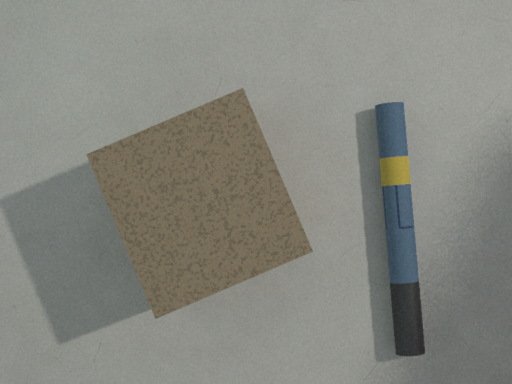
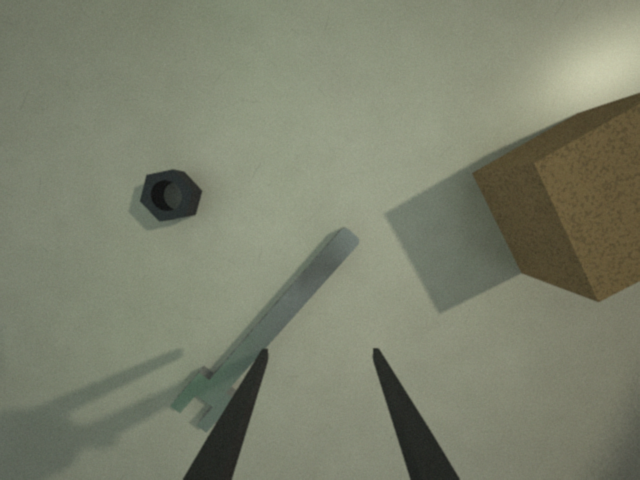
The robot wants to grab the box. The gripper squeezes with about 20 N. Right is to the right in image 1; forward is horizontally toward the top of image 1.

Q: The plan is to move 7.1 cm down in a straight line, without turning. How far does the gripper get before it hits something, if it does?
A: About 6.4 cm
